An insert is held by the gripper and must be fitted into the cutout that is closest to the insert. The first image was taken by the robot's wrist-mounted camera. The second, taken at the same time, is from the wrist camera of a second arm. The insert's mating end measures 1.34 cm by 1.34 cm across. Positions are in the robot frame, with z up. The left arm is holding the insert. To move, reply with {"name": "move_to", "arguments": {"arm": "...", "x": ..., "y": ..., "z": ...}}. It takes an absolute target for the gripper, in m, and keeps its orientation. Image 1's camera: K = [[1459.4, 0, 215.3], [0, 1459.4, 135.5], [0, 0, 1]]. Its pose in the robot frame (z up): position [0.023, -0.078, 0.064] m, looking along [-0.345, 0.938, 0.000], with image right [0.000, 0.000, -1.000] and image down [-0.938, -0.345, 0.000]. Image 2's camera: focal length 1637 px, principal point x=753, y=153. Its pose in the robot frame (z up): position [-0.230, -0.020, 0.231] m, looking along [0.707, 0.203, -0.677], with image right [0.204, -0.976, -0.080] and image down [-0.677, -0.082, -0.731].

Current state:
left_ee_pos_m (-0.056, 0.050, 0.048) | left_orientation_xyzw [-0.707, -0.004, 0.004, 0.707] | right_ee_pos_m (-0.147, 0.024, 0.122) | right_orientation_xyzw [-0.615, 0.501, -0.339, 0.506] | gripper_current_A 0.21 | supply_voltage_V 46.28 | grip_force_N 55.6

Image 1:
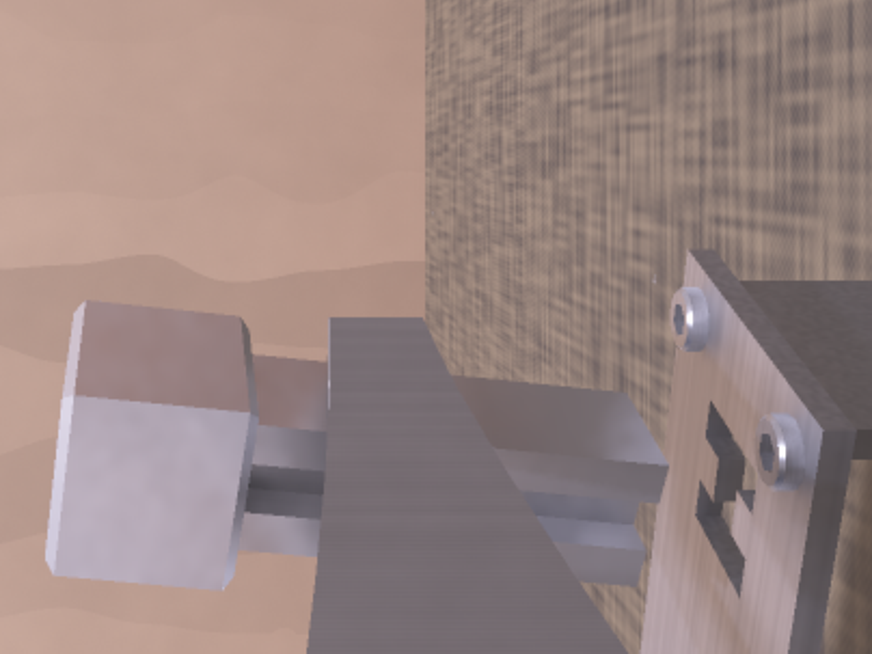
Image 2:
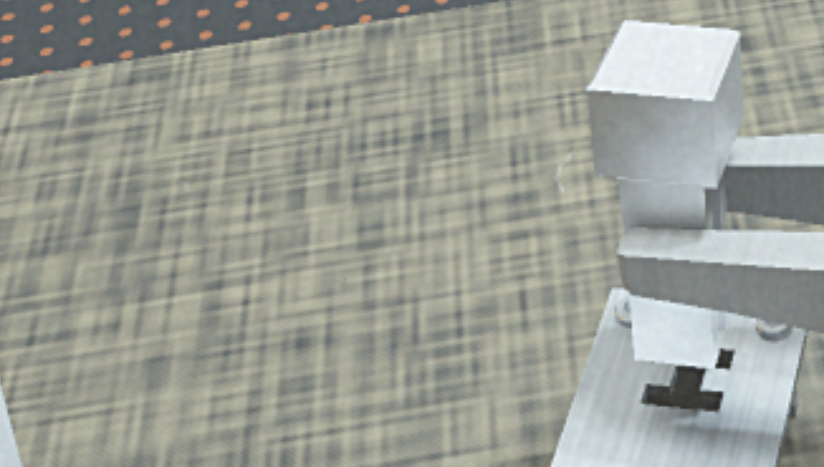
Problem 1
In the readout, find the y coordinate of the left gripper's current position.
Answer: 0.050
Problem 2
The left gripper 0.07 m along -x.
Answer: {"name": "move_to", "arguments": {"arm": "left", "x": -0.126, "y": 0.050, "z": 0.048}}
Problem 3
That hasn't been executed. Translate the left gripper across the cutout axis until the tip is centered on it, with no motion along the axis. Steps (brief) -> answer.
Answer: Now at (-0.056, 0.050, 0.048)
Move by (-0.001, 0.000, 0.000)
x: -0.056 - 0.001 = -0.057
y: 0.050 + 0.000 = 0.050
z: 0.048 + 0.000 = 0.048
Answer: {"name": "move_to", "arguments": {"arm": "left", "x": -0.057, "y": 0.050, "z": 0.048}}
